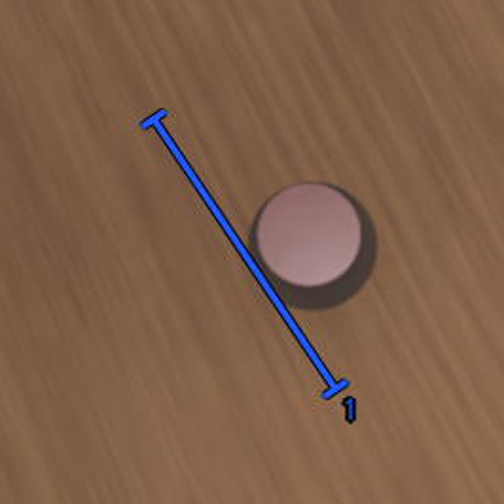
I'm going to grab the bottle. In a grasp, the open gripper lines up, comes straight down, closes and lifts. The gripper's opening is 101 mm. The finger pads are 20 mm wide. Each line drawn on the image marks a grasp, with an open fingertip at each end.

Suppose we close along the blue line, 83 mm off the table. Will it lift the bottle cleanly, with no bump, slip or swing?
No.
